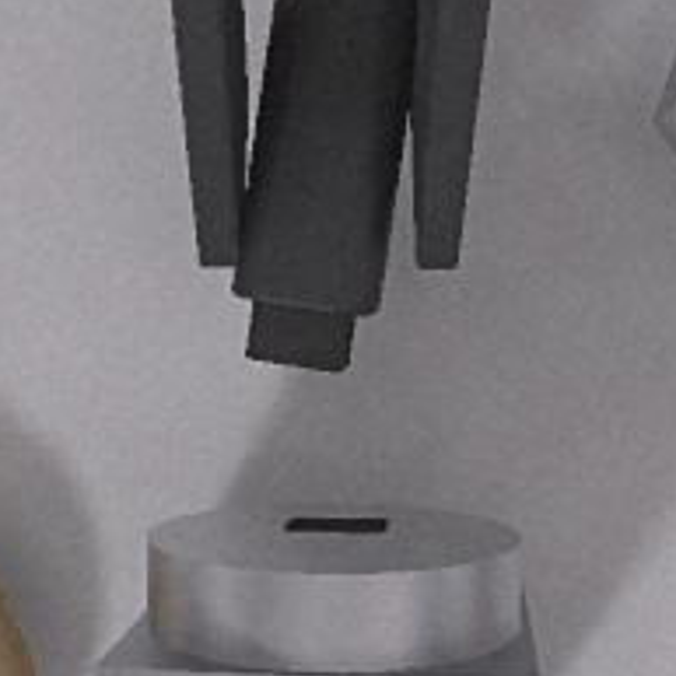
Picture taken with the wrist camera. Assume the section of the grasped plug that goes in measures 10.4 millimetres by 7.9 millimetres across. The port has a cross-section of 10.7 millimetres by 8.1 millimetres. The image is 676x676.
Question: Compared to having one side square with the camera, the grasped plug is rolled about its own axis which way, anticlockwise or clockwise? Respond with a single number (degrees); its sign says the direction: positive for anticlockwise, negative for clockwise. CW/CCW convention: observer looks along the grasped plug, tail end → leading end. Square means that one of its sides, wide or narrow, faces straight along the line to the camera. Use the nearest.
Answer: -8.3
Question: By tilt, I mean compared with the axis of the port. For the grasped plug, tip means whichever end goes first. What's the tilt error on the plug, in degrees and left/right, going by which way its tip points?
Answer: 7.8° left
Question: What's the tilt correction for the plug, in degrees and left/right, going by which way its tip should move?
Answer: 7.8° right
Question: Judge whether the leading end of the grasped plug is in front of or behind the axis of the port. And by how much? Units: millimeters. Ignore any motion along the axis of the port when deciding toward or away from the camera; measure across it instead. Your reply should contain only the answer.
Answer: 2.2 mm in front
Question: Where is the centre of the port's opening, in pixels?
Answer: (337, 525)
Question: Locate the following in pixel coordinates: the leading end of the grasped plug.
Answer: (297, 363)
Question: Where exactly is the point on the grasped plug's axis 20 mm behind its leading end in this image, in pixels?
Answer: (324, 178)
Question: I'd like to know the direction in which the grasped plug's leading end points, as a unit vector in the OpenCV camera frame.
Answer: [-0.14, 0.99, 0.04]
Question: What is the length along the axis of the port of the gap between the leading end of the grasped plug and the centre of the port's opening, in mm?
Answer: 17.9
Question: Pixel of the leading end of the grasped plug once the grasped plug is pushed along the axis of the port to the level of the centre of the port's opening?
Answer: (296, 528)
